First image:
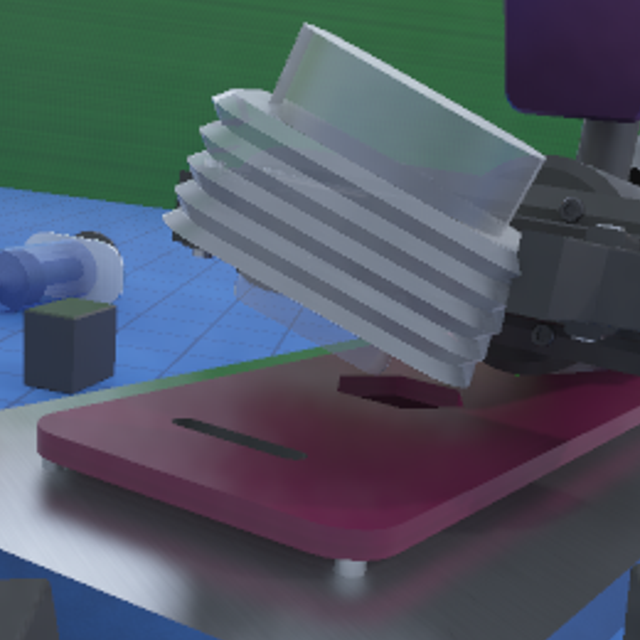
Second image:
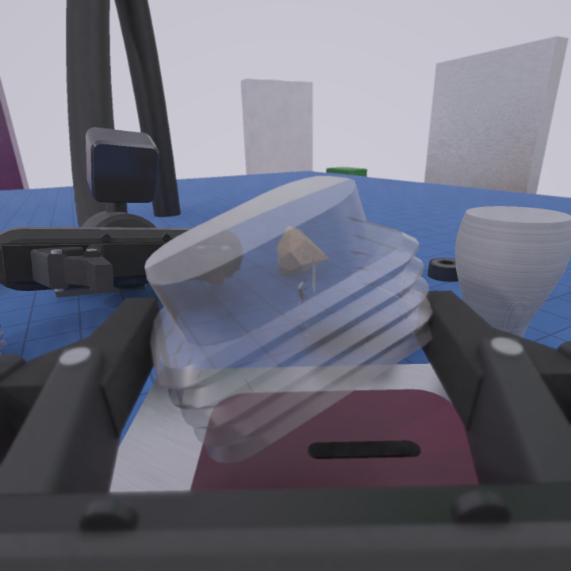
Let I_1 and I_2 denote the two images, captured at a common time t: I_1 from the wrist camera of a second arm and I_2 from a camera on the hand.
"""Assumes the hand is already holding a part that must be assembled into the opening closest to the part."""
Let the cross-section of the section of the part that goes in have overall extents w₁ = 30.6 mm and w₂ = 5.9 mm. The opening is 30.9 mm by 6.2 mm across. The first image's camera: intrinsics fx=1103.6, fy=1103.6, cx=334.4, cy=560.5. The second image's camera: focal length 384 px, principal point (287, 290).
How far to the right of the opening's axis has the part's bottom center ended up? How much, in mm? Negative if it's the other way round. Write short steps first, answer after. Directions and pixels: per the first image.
Bottom at (306, 334), opening at (237, 438)
Gap along the axis ≈ 22.4 mm
Pushed straight in, it lands at (293, 454)
Its miss has a component of 57.2 px to the right
Scale that way ≈ 5.34 px/mm
Offset = 57.2 / 5.34 = 10.7 mm
Final answer: 10.7
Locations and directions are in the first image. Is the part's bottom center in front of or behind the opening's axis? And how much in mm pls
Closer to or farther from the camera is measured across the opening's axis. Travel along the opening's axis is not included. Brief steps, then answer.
The first image: bottom at (306, 334), opening at (237, 438)
The second image: bottom at (317, 381), opening at (363, 449)
Let g be the gap along the axis, d the offset away from the first image's camera, and s the offset to the right in the first image
s ≈ 10.7 mm
In the first image it looks 19.5 mm out along the axis: 0.96 g + 0.28 d - 0.01 s = 19.5
In the second image it looks -12.3 mm across the axis (right is positive): 0.73 d - 0.68 s = -12.3
Solving: g = 22.4 mm, d = -6.9 mm
Final answer: 6.9 mm in front
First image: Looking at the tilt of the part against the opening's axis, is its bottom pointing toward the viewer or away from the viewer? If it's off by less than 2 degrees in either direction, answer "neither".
Away
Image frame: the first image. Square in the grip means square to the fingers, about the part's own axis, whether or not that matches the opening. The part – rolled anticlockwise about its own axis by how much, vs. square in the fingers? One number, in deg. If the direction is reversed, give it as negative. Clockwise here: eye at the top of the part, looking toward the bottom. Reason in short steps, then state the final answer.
Across its bottom, its midline runs from (236, 294) to (376, 373)
Square in the fingers, that would run from (250, 293) to (366, 377)
So it's rolled about 23° anticlockwise
Final answer: 23
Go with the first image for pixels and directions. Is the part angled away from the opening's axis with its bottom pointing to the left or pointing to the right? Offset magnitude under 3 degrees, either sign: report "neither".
Left
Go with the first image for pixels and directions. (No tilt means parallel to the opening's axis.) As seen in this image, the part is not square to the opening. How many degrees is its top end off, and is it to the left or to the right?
20 degrees, to the right
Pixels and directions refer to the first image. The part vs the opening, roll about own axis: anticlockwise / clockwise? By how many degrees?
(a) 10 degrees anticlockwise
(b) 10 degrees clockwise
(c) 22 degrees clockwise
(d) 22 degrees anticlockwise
d
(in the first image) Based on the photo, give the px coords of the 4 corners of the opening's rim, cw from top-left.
(165, 421), (185, 416), (312, 455), (294, 461)
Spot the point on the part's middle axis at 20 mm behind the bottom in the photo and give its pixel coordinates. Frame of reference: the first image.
(358, 231)
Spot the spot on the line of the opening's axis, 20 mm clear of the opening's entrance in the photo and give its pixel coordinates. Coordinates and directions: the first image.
(246, 333)
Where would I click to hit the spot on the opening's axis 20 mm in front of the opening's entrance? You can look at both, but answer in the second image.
(367, 387)
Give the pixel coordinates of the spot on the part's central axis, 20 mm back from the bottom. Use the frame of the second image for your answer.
(289, 318)
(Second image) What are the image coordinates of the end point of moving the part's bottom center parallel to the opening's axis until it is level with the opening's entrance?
(317, 451)
